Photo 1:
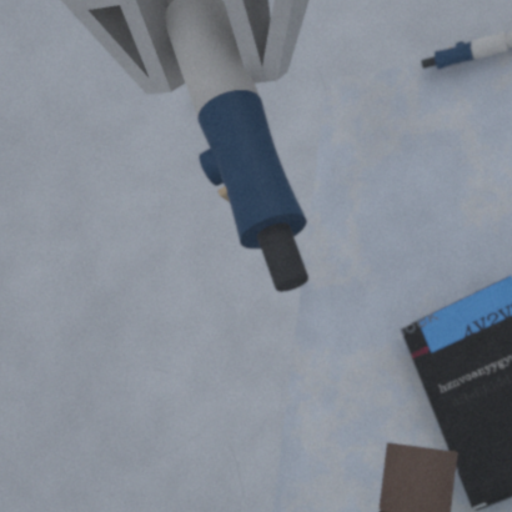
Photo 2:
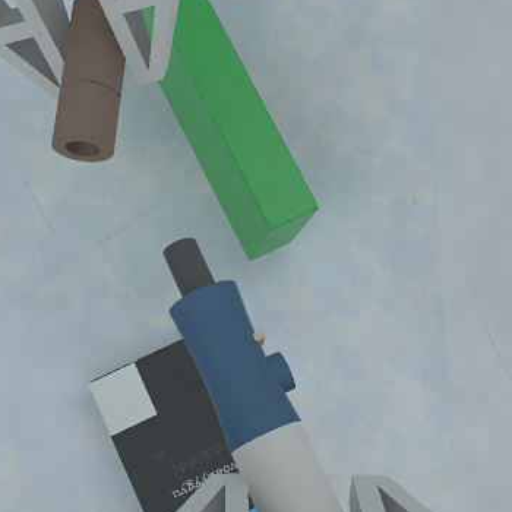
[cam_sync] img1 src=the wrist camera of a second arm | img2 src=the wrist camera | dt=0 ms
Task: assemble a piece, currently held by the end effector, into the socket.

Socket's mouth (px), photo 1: [421, 447]
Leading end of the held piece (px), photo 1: [292, 284]
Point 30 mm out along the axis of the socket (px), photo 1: [448, 217]
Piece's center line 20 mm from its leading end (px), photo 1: [242, 144]
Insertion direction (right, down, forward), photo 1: [-0.13, 0.98, -0.12]
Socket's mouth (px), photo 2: [82, 149]
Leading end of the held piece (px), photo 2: [178, 246]
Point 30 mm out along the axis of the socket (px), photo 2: [53, 357]
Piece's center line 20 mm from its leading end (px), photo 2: [247, 396]
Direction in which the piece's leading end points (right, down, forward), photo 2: [-0.41, -0.85, 0.33]
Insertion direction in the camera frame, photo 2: [0.07, -0.94, 0.33]
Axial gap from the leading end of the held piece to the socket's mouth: 1.74 cm
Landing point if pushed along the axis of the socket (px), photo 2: [190, 119]
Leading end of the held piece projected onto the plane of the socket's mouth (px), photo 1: [272, 427]

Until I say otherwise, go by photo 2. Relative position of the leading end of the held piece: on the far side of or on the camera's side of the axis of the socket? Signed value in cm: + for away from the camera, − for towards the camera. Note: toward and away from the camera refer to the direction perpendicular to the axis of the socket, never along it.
-1.36

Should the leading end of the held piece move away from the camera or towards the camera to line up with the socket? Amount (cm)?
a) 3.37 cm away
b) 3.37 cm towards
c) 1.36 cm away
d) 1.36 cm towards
c

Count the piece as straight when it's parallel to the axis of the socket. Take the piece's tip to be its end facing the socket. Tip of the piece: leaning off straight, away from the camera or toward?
Away

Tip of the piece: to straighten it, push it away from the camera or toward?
Toward

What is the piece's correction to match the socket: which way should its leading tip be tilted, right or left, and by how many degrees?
Right, 28 degrees

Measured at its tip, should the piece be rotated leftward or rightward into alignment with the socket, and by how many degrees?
Rightward, 28°

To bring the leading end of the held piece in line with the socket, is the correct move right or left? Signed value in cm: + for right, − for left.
-1.40

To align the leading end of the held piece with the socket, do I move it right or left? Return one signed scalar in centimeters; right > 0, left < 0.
-1.40

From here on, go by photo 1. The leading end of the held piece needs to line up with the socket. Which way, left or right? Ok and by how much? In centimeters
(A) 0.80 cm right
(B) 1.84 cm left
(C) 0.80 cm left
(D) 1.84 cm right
D

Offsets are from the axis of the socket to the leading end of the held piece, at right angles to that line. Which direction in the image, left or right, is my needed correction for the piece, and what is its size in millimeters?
Right, 18.4 mm
